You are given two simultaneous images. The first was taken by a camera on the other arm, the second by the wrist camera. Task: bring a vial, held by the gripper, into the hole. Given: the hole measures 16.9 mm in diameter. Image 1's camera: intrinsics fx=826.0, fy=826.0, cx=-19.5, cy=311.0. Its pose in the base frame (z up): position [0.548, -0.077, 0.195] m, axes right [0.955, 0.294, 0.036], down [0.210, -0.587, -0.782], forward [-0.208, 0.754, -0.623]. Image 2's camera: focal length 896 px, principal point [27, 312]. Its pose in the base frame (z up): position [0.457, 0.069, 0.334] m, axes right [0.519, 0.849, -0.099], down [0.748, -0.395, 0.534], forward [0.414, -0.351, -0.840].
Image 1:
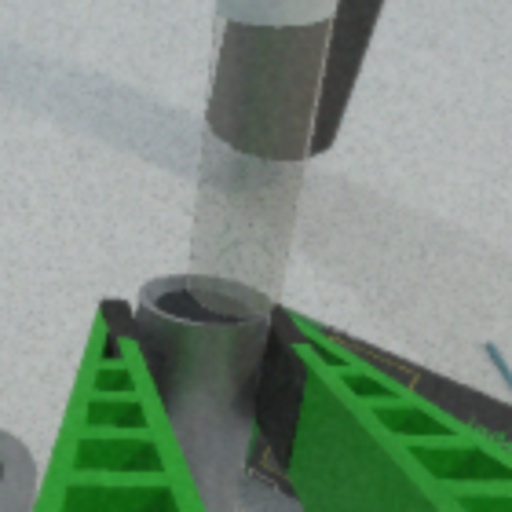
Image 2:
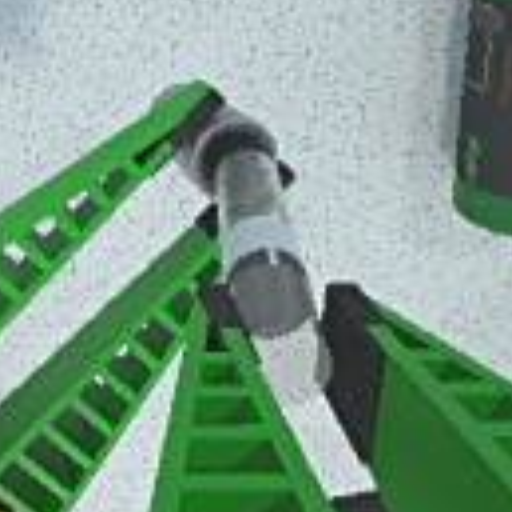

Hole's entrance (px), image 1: [204, 298]
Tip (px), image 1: [233, 292]
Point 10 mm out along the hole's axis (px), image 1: [211, 246]
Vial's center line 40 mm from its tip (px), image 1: [264, 73]
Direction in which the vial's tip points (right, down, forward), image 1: [0.07, 0.80, 0.60]
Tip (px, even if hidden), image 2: [246, 177]
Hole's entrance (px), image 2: [234, 162]
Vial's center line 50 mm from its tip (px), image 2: [260, 252]
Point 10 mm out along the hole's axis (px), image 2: [244, 170]
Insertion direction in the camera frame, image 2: [-0.04, -0.37, 0.93]
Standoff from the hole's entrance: 2 mm
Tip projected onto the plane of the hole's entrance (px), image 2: [244, 176]
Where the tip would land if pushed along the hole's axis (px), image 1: [231, 301]
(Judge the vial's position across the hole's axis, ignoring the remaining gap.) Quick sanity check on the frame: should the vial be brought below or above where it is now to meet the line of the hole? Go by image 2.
Above
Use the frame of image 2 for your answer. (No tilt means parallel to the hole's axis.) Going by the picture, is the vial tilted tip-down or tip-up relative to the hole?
tip-up
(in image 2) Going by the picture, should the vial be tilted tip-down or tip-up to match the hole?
tip-down
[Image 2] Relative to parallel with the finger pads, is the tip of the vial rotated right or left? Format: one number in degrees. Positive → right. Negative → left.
+7
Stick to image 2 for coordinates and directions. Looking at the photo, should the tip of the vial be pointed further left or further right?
It should be pointed further left.
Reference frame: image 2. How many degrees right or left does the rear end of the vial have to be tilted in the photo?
11° right.
